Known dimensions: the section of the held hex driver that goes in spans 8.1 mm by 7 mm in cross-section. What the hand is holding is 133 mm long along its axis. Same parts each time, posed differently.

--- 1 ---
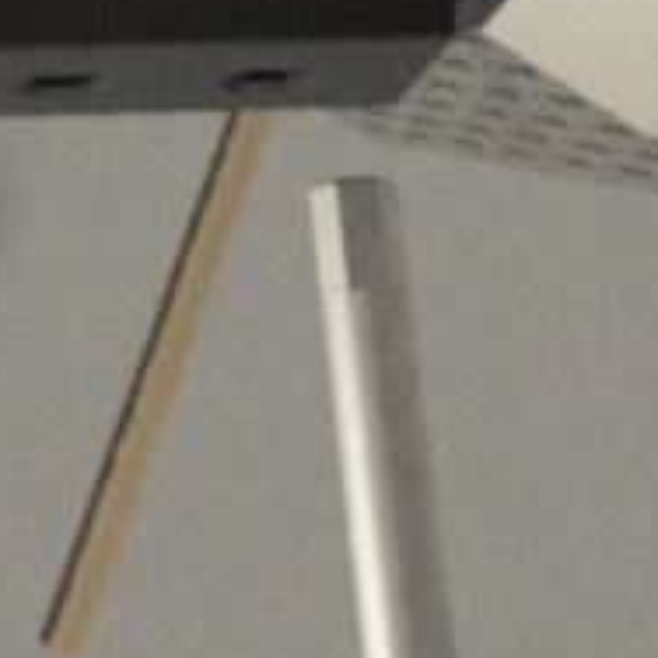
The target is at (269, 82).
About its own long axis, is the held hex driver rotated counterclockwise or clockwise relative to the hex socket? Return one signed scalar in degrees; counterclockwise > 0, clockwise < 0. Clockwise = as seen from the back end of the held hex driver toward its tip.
4
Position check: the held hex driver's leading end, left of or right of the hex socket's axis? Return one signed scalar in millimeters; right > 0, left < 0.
7
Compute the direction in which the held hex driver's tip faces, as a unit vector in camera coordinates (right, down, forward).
[-0.10, -0.97, 0.22]
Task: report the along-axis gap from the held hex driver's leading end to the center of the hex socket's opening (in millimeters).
10 mm

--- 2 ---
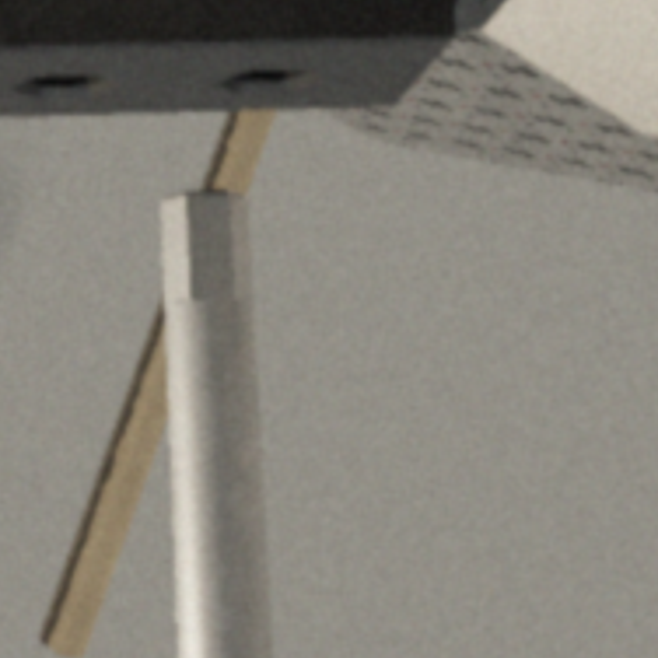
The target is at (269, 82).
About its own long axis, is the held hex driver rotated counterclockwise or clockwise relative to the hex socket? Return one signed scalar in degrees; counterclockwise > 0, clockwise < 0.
0
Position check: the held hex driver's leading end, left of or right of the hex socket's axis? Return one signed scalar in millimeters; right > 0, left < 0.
-7
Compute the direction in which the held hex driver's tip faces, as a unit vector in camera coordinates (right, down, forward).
[-0.04, -0.95, 0.30]
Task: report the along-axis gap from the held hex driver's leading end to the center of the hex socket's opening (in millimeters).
11 mm
